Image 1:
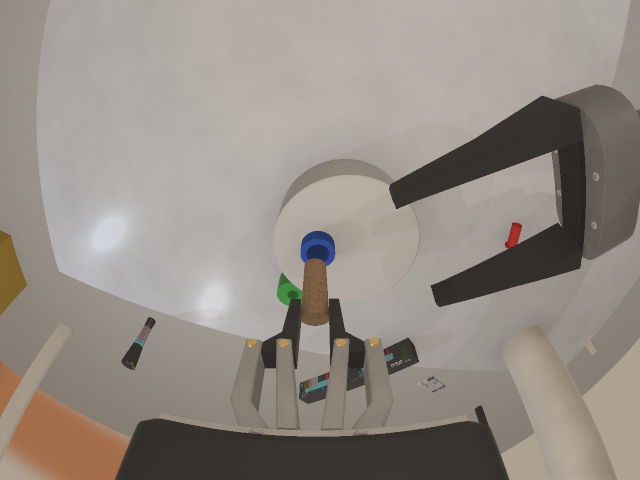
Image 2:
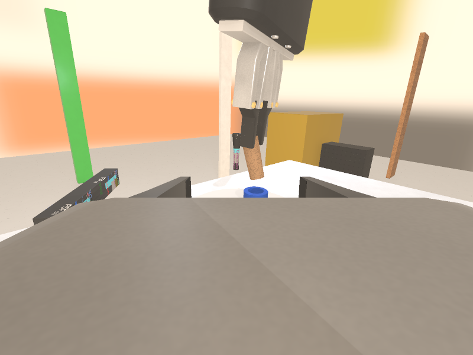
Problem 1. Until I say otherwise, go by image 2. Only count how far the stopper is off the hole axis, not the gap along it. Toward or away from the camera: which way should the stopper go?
Toward the camera
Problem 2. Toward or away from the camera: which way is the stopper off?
Away from the camera
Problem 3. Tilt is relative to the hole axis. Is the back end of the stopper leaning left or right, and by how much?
Left, 14.0°
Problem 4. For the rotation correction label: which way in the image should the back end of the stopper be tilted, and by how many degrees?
Right, 14.0°
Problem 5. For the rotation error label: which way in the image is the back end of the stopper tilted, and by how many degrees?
Left, 14.0°
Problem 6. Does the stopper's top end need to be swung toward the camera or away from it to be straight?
The top end needs to be swung toward the camera.
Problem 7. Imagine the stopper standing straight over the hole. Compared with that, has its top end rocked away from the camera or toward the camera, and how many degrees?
Away from the camera, 5.3 degrees.
